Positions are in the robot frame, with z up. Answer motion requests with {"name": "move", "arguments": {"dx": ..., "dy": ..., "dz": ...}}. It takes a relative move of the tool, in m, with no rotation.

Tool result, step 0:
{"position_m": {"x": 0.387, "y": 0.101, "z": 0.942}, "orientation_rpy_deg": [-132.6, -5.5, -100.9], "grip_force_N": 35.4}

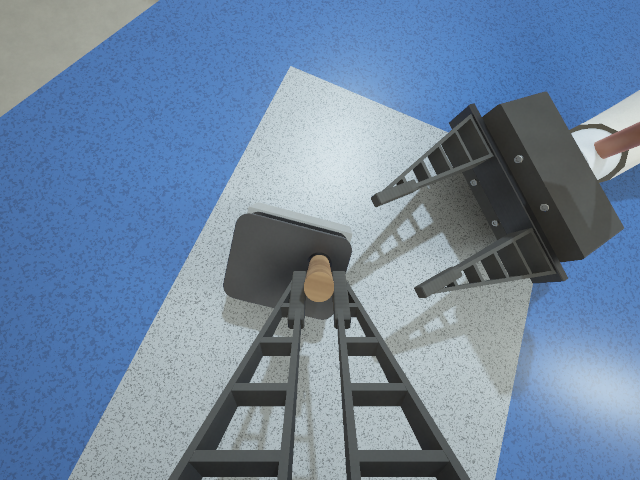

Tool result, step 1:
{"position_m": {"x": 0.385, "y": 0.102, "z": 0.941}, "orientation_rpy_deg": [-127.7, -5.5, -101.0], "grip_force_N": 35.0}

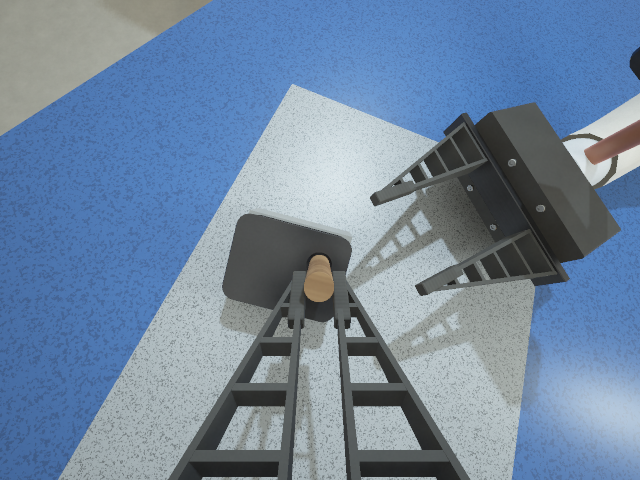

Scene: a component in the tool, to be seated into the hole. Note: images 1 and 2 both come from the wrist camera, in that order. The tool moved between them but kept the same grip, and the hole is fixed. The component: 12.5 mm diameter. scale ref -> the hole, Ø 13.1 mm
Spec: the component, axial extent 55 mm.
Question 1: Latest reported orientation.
[-127.7, -5.5, -101.0]
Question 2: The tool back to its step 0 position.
{"name": "move", "arguments": {"dx": 0.002, "dy": -0.001, "dz": 0.001}}
